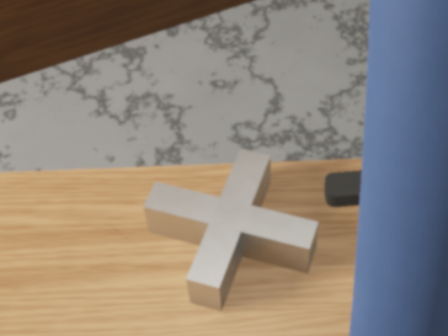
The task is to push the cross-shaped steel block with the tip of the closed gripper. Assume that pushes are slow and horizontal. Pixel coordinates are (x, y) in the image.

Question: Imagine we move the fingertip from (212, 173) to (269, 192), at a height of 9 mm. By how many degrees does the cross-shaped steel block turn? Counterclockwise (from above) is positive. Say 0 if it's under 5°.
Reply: -33
